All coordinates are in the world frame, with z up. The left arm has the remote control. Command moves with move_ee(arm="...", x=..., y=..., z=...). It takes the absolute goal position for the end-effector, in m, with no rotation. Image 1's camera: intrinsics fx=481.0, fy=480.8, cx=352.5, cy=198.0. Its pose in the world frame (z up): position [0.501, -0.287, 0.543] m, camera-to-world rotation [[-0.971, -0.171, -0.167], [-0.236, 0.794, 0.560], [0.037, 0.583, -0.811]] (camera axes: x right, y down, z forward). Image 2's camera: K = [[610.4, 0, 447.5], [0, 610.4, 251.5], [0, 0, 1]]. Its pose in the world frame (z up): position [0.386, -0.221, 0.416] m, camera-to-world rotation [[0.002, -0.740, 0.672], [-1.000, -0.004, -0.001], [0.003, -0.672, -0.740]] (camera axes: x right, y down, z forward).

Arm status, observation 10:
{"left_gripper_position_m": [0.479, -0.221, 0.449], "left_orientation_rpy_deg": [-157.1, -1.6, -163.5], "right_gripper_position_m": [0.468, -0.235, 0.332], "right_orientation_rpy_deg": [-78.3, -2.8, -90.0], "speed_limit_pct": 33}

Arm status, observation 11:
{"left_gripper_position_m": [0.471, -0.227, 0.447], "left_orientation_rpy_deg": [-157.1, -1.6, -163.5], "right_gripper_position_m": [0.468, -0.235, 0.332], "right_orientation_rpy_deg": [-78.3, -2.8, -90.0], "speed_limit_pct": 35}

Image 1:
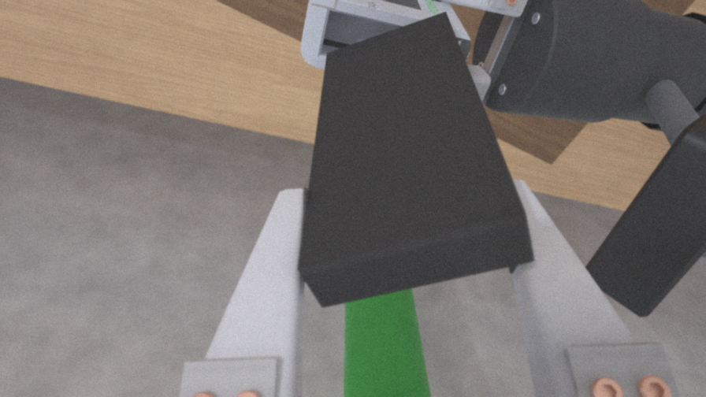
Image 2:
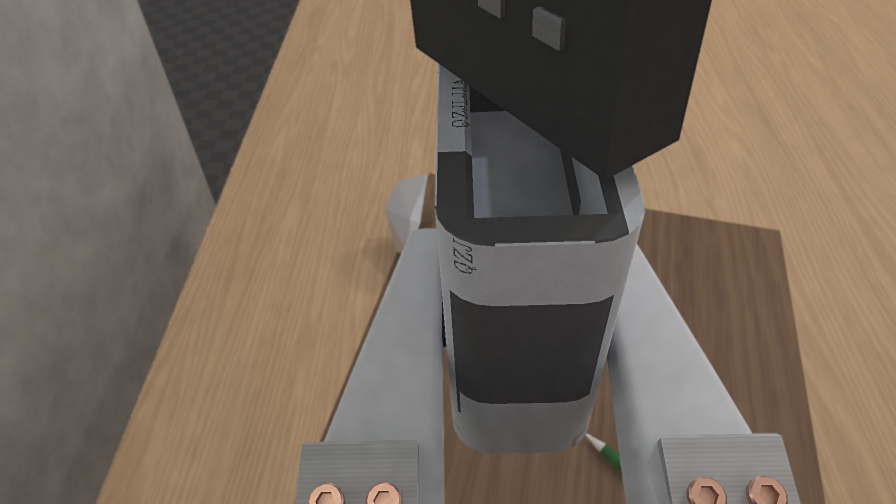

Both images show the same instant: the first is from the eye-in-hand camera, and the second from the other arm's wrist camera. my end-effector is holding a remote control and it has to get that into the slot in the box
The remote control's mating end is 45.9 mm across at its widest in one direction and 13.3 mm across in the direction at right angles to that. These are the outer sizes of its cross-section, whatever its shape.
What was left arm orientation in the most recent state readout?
[-157.1, -1.6, -163.5]

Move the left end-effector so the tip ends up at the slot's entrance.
move_ee(arm="left", x=0.471, y=-0.226, z=0.446)

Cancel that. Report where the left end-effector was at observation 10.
[0.479, -0.221, 0.449]

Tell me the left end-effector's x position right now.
0.471 m

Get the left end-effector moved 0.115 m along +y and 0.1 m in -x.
move_ee(arm="left", x=0.371, y=-0.112, z=0.447)
